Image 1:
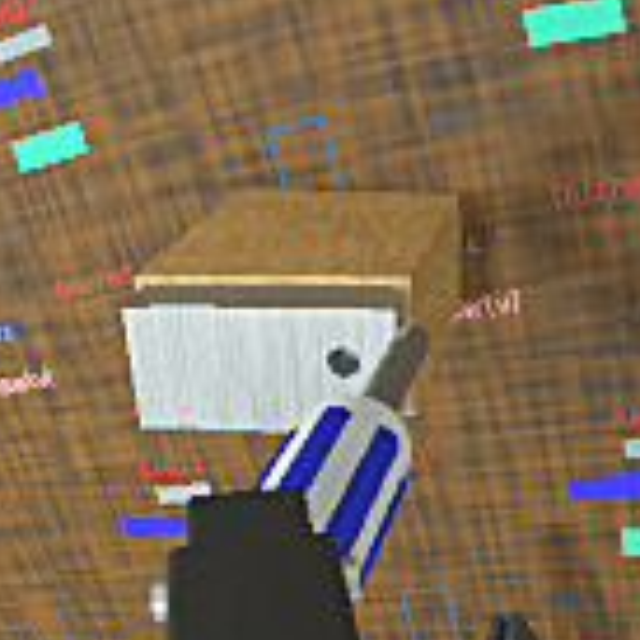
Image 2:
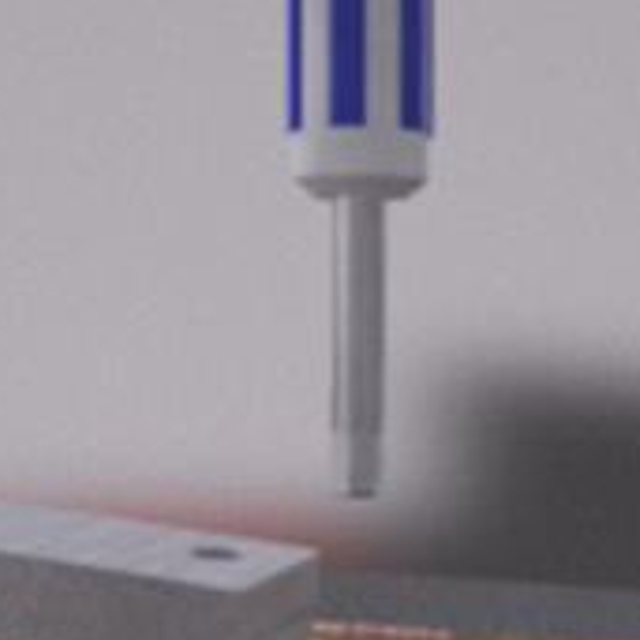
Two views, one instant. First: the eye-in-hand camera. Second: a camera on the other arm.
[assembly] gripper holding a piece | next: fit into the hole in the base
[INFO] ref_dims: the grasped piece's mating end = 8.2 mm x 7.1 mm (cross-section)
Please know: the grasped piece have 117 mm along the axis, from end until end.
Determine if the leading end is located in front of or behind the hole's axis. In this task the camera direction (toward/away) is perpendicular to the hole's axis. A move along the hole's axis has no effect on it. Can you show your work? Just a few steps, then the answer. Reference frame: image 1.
Image 1: leading end at (413, 338), hole at (343, 362)
Image 2: leading end at (357, 494), hole at (215, 553)
Let g be the gap along the axis, d the offset away from image 1's camera, and s the offset to the right in image 1
s ≈ 13.1 mm
In image 1 it looks -11.3 mm out along the axis: 0.46 g + 0.89 d - 0.05 s = -11.3
In image 2 it looks 11.1 mm out along the axis: 0.98 g - 0.16 d - 0.15 s = 11.1
Solving: g = 10.5 mm, d = -17.4 mm
So: In front

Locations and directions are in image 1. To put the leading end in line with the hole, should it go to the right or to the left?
Left

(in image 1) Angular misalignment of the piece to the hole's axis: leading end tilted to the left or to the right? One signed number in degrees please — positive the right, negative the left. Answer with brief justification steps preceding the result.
Leading end at (413, 338)
50 mm back along its center line: (356, 445)
If it were straight, that would be at (379, 447)
The difference has a component of 22.8 px to the left
At about 5.48 px/mm, that's 22.8 / 5.48 = 4.2 mm
Its back end leans asin(4.2 / 50) = 5° that way, so its leading end points to the right
So: 5

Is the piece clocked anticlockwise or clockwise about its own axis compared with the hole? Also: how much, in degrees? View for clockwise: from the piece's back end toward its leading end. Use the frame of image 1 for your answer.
Clockwise, 1°
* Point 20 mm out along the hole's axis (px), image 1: (327, 400)
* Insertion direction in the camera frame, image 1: [0.23, -0.56, 0.79]
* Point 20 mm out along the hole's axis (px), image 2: (225, 427)
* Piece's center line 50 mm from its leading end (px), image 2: (360, 178)
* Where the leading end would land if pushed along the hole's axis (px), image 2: (350, 559)
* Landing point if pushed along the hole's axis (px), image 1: (419, 320)

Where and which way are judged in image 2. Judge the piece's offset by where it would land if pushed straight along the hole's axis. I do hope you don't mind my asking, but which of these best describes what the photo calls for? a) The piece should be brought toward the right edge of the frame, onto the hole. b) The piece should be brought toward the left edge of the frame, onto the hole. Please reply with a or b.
b

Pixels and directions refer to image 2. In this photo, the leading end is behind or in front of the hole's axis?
Behind

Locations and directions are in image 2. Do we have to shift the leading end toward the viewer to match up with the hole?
Yes
